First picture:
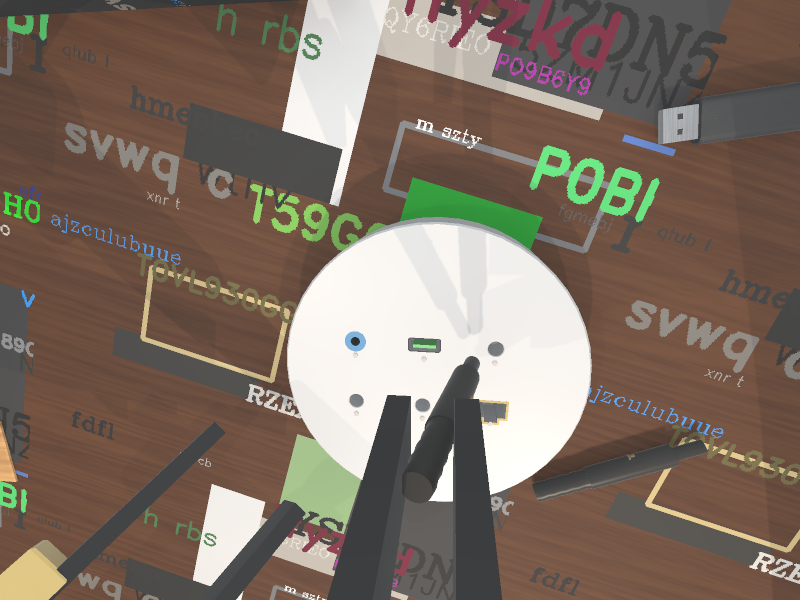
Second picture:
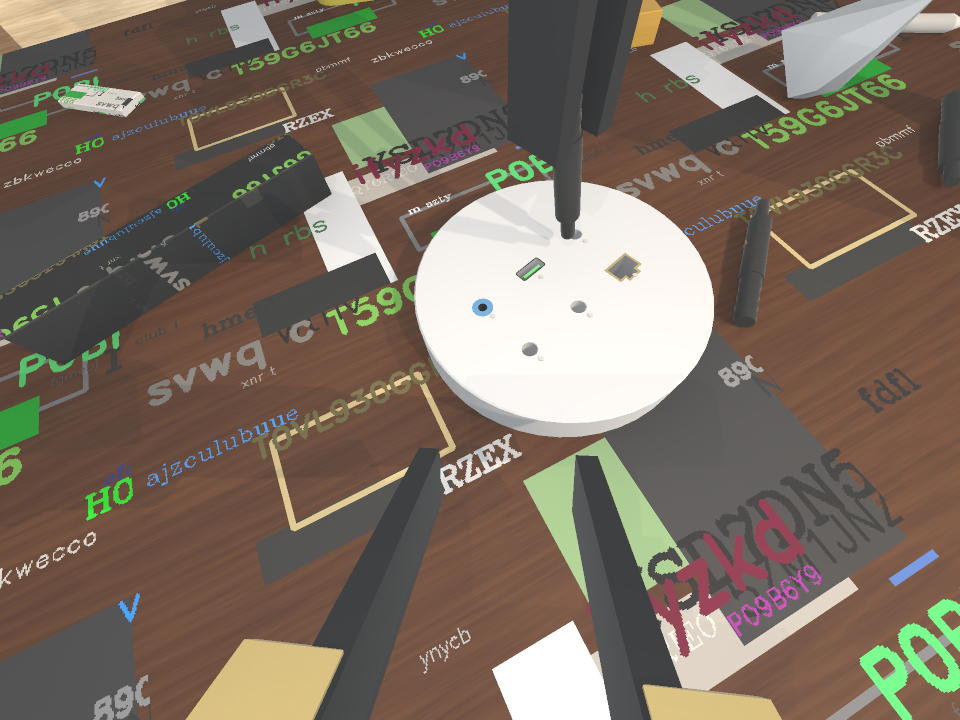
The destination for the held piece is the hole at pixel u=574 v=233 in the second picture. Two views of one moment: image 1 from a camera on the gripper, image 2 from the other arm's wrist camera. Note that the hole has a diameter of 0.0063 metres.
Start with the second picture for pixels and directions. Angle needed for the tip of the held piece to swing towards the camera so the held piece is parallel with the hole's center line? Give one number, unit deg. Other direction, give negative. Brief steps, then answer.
Tip at (567,233)
30 mm back along its center line: (567,182)
If it were straight, that would be at (580,172)
The difference has a component of 10.0 px closer to the camera
At about 1.95 px/mm, that's 10.0 / 1.95 = 5.1 mm
Its tail end leans asin(5.1 / 30) = 10° that way, so its tip points farther from the camera
=> 10

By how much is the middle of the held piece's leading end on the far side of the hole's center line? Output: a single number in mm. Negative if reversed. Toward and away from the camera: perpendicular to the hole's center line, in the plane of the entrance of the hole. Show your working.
The second picture: tip at (567,233), hole at (574,233)
The first picture: tip at (472,362), hole at (495,349)
Let g be the gap along the axis, d the offset away from the second picture's camera, and s the offset to the right in the second picture
s ≈ -2.9 mm
In the second picture it looks -0.5 mm out along the axis: 0.71 g + 0.71 d + 0.01 s = -0.5
In the first picture it looks -9.9 mm across the axis (right is positive): 0.96 d + 0.28 s = -9.9
Solving: g = 8.8 mm, d = -9.5 mm
=> -9.5

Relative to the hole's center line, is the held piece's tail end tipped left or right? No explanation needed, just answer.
left

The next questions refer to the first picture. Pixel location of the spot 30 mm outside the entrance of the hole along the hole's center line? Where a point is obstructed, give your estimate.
(504,383)

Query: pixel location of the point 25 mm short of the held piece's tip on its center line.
(459,391)

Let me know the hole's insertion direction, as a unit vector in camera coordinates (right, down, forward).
[0.12, -0.27, 0.96]

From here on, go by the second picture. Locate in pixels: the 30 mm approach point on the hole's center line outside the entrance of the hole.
(587,177)

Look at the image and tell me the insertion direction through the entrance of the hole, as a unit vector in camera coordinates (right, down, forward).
[0.06, 0.44, 0.90]

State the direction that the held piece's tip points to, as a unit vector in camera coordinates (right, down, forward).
[0.23, 0.30, 0.93]

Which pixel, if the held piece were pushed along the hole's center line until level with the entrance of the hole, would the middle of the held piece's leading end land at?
(564,248)

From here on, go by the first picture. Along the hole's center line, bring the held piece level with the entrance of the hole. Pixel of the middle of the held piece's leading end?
(471,353)

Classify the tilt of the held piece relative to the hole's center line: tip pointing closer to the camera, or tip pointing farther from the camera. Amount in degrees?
3° farther

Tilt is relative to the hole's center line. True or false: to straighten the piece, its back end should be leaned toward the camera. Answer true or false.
false

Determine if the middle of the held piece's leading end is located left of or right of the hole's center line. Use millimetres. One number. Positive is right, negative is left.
-9.9

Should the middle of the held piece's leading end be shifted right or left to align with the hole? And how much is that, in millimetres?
9.9 mm right
